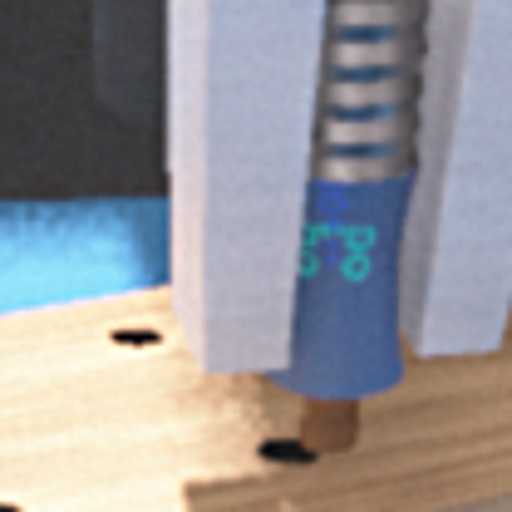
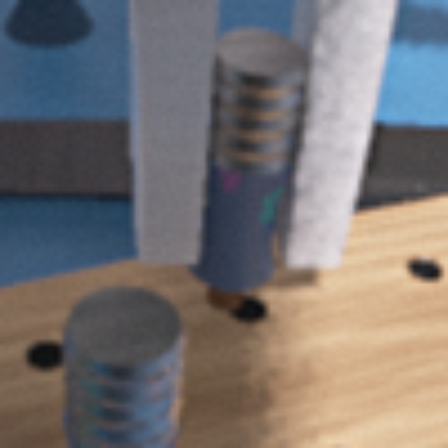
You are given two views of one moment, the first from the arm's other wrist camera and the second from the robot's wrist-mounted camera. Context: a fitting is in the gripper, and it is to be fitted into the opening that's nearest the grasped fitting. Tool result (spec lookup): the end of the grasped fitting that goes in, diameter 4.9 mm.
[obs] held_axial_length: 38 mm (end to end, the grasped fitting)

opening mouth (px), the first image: (288,451)
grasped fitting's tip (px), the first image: (328,442)
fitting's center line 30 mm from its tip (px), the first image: (350,90)
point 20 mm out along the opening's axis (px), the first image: (307,227)
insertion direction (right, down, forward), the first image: [0.00, 0.87, 0.49]
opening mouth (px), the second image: (248,309)
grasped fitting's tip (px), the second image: (224,299)
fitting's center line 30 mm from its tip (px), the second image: (253,108)
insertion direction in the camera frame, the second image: [0.03, 0.68, 0.73]
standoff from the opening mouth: 1.0 mm
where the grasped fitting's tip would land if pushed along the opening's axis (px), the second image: (223,305)
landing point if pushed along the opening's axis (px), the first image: (327,452)

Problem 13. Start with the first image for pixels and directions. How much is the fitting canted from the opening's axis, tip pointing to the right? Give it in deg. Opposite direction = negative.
+2
